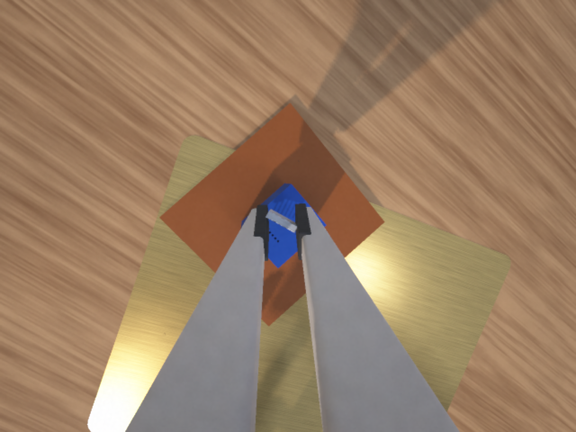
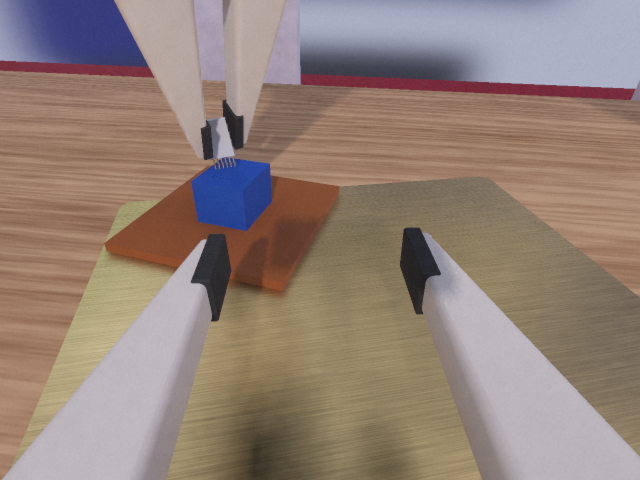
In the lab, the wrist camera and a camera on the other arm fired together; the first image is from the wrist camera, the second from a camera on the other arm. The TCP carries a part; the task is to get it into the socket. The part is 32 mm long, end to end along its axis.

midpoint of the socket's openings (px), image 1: (271, 233)
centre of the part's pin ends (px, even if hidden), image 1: (281, 217)
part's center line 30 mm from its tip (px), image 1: (281, 221)
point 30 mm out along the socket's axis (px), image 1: (276, 246)
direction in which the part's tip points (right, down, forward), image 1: [0.00, -0.04, 1.00]
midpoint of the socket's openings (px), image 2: (222, 177)
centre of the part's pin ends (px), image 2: (225, 167)
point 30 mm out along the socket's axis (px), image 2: (216, 130)
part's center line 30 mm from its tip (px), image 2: (212, 122)
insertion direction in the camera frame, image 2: [-0.02, 0.83, 0.56]
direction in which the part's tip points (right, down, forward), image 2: [0.13, 0.82, 0.56]
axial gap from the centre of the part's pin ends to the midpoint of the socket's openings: 1.2 mm
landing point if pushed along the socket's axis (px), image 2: (225, 169)
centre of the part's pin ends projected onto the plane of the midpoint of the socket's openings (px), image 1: (281, 217)
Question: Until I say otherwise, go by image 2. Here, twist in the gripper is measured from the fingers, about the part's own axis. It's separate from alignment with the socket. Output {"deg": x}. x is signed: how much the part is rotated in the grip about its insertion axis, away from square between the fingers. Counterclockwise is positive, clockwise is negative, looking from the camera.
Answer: {"deg": -31}
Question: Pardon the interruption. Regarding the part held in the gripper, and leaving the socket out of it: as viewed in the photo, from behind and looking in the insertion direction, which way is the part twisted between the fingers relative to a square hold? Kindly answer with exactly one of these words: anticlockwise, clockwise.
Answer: clockwise
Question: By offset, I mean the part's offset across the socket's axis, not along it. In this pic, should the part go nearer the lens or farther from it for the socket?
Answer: Nearer
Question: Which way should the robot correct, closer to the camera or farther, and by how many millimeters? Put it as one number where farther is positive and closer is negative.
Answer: -11.8 mm
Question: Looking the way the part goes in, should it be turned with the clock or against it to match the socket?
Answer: With it
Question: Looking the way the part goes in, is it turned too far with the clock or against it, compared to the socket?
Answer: Against it
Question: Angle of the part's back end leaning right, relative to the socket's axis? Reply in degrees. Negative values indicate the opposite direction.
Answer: -9
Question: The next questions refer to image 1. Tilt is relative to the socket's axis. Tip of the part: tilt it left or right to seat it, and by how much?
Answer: Left by 7°
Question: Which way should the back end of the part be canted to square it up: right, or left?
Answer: It should be canted right.
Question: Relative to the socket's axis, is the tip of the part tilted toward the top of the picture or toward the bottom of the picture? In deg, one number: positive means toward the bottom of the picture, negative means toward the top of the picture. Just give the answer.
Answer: 4
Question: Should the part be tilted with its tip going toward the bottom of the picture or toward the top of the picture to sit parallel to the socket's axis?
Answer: up
